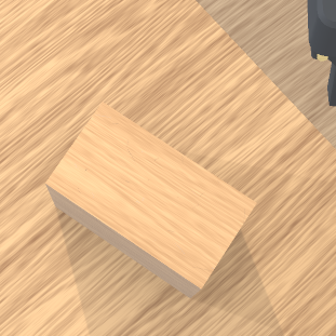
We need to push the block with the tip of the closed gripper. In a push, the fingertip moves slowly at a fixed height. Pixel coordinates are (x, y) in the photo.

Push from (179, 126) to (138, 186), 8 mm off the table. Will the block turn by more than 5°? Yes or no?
Yes
